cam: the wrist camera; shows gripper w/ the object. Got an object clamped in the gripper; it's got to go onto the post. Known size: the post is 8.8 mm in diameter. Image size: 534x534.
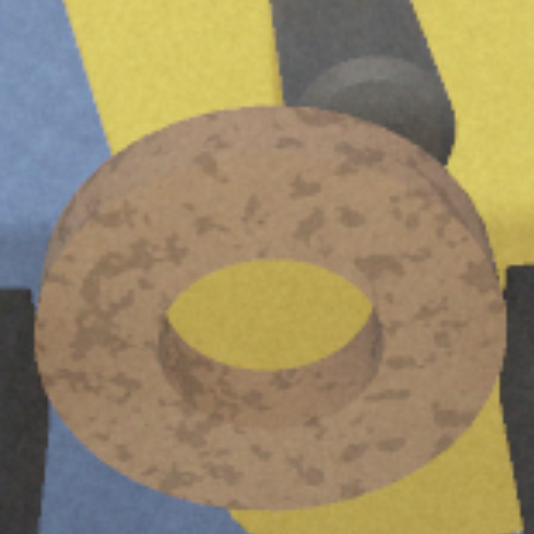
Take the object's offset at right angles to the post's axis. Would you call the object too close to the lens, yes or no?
No
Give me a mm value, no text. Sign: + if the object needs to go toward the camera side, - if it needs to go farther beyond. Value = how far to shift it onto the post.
5.9
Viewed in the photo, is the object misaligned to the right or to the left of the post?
Left
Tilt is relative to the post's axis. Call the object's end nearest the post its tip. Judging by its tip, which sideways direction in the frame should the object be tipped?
Left
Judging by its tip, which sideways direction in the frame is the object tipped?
Right
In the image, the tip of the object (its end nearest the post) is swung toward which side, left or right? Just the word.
right
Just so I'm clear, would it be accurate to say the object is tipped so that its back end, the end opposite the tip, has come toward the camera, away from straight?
No
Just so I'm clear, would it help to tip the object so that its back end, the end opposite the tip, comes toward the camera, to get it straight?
Yes
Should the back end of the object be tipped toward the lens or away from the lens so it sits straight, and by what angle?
Toward the lens, 10°
